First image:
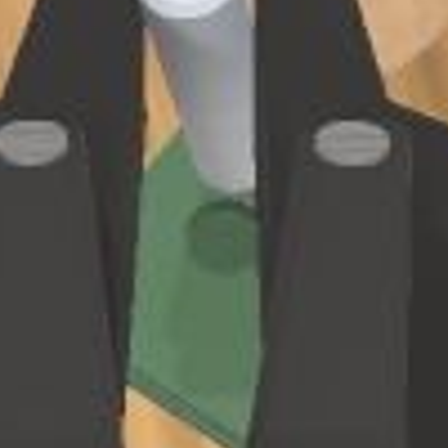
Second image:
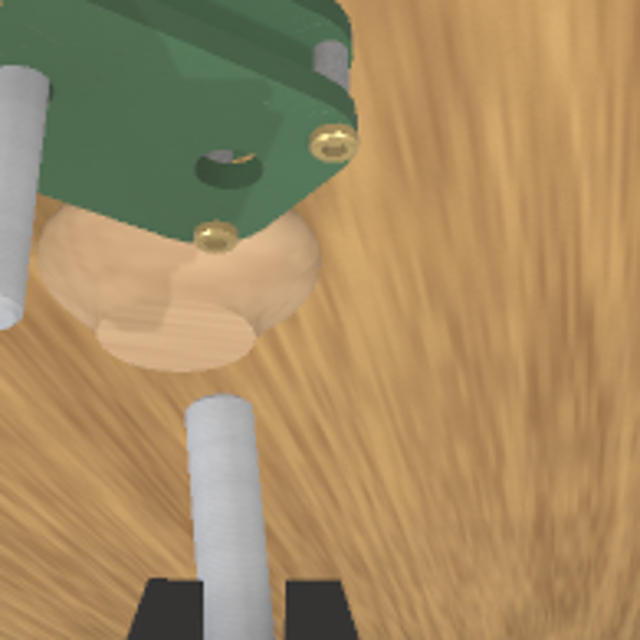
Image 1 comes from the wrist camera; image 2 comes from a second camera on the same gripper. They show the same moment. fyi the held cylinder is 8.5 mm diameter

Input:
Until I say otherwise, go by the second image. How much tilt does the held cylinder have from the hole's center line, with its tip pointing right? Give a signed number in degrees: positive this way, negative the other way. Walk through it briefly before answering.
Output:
Tip at (218, 404)
20 mm back along its center line: (231, 555)
If it were straight, that would be at (216, 556)
The difference has a component of 14.8 px right
At about 8.37 px/mm, that's 14.8 / 8.37 = 1.8 mm
Its tail end leans asin(1.8 / 20) = 5° that way, so its tip points left
Final answer: -5

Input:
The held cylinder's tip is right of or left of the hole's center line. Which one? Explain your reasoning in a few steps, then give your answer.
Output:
Tip at (218, 404), hole at (229, 169)
Gap along the axis ≈ 36.8 mm
Pushed straight in, it lands at (222, 166)
Its miss has a component of 6.4 px left
Scale that way ≈ 7.09 px/mm
Offset = 6.4 / 7.09 = 0.9 mm
Final answer: Left

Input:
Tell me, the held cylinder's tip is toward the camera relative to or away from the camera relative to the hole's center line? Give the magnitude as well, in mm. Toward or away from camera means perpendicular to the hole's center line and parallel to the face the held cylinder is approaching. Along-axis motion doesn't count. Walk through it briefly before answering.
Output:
The second image: tip at (218, 404), hole at (229, 169)
The first image: tip at (235, 155), hole at (225, 237)
Let g be the gap along the axis, d the offset away from the second image's camera, and s the offset to the right in the second image
s ≈ -0.9 mm
In the second image it looks 29.6 mm out along the axis: 0.82 g + 0.58 d = 29.6
In the first image it looks 8.6 mm out along the axis: 0.26 g + 0.97 d + 0.01 s = 8.6
Solving: g = 36.8 mm, d = -1.0 mm
Final answer: Toward, 1.0 mm

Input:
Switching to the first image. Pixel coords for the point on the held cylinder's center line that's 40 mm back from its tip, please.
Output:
(196, 9)

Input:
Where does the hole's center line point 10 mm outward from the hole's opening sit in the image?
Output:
(225, 215)

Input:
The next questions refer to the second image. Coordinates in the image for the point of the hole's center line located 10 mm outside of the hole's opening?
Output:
(228, 229)

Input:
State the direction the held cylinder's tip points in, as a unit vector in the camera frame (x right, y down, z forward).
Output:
[-0.09, -0.87, 0.48]

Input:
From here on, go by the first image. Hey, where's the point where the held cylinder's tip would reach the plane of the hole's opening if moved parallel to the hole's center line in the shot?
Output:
(232, 243)
